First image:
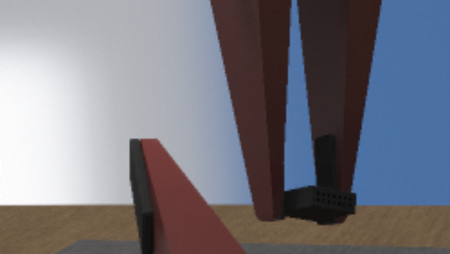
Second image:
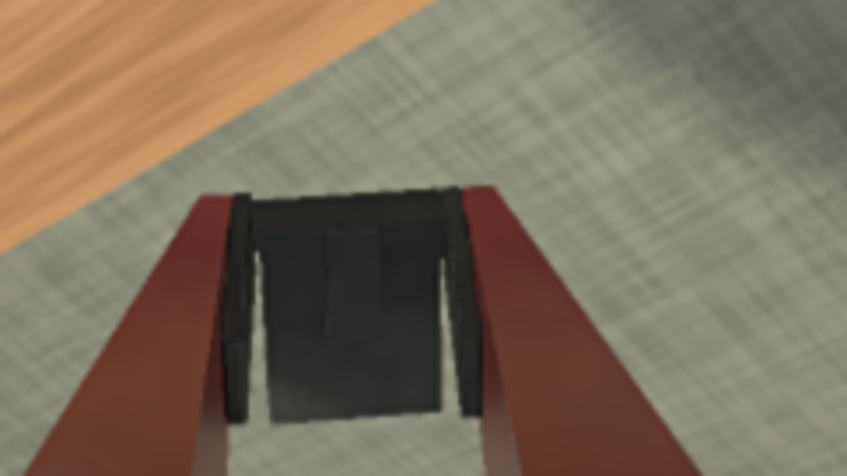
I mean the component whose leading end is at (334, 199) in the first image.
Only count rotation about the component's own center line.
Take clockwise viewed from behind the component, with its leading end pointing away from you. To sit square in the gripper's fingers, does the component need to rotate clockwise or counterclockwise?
Clockwise
